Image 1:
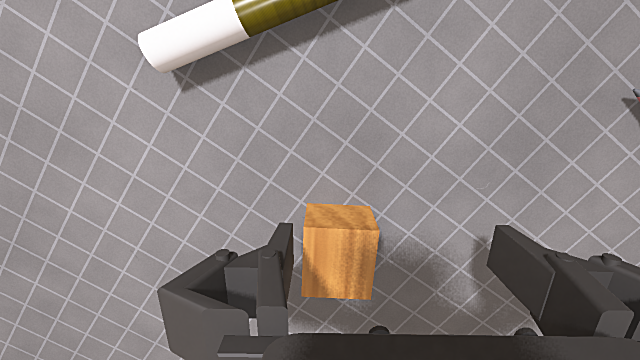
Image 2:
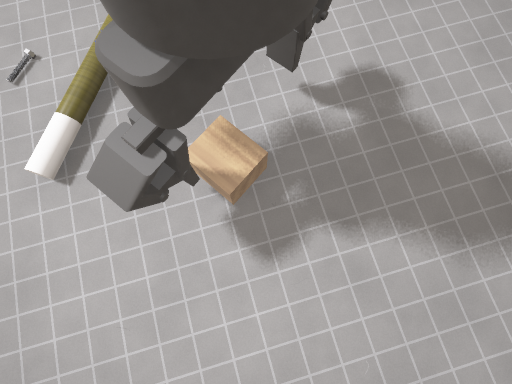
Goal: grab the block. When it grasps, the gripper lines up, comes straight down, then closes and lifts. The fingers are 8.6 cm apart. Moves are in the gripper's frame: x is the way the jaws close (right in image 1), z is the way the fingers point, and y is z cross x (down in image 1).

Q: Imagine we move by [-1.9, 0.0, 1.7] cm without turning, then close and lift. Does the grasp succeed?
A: Yes.
